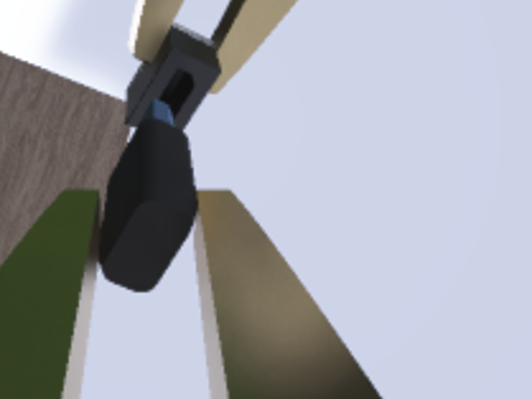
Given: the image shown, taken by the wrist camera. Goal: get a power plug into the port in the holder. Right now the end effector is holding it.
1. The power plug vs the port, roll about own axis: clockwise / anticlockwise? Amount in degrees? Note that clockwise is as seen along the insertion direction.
0 deg

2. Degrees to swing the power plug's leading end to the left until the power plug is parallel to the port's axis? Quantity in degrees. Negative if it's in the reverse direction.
1

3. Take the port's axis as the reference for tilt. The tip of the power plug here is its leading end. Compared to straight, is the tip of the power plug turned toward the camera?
No

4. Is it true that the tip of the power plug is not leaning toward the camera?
Yes

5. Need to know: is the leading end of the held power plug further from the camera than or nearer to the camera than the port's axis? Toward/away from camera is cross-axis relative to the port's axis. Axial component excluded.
nearer

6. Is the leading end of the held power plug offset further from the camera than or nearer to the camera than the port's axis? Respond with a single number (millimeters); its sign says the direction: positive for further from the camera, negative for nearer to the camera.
-5

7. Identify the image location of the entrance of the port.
(172, 98)

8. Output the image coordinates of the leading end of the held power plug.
(148, 134)

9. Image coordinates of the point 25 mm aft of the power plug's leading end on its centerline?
(147, 175)

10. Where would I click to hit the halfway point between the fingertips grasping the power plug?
(147, 216)

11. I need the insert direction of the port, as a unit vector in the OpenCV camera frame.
[-0.10, -0.53, 0.84]

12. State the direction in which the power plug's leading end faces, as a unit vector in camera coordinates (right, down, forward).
[-0.08, -0.38, 0.92]

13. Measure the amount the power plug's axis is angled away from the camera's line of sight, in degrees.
24

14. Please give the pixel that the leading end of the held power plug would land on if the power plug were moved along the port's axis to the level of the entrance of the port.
(146, 88)
